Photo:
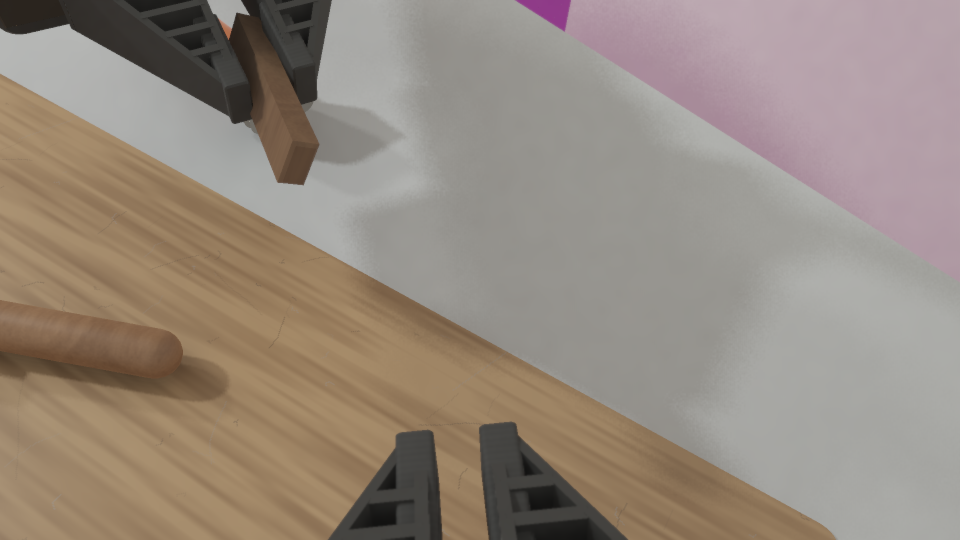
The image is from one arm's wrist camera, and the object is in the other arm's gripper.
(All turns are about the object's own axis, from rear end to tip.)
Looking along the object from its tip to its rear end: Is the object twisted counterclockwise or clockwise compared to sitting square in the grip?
Clockwise
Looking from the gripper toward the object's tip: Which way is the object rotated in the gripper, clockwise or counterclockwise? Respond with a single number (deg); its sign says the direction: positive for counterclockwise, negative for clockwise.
+27
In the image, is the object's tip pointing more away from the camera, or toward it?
Toward
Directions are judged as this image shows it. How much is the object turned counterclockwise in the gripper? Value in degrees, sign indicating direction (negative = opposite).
-27
